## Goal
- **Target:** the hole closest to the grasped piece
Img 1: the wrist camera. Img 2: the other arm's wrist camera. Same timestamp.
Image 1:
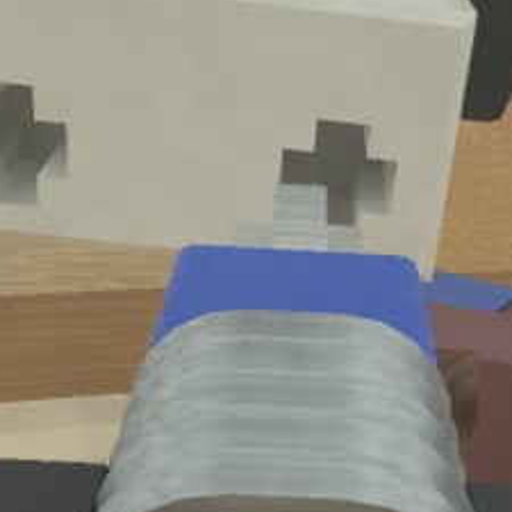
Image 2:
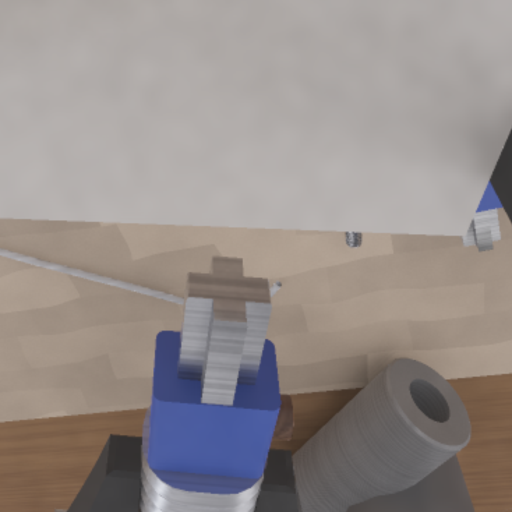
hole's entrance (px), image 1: (337, 182)
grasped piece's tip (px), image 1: (298, 246)
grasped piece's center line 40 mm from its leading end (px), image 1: (290, 439)
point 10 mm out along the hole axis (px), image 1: (338, 207)
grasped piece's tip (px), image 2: (228, 287)
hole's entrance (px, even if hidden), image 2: (289, 121)
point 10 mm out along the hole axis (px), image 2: (277, 182)
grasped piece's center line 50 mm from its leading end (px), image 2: (200, 465)
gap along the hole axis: 29.1 mm
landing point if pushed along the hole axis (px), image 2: (254, 127)
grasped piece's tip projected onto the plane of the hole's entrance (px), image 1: (302, 165)

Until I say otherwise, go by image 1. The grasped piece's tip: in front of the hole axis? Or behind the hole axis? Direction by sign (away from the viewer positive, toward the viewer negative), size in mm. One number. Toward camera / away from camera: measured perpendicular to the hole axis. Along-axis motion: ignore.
-2.1

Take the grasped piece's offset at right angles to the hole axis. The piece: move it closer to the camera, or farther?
Farther

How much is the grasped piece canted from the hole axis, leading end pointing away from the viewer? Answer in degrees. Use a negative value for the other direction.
0

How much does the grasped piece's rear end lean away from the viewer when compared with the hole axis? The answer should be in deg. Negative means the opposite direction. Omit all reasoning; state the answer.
0

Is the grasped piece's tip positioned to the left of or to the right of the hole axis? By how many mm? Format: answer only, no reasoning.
left, 4.2 mm

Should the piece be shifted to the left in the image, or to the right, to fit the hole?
It should be shifted to the right.

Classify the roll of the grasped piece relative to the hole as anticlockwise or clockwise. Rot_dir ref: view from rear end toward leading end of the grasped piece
anticlockwise

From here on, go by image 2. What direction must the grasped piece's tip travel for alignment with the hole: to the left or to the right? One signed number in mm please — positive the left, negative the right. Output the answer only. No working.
-3.9

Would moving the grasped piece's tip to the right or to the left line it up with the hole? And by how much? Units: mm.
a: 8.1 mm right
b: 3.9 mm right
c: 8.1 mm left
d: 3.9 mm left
b
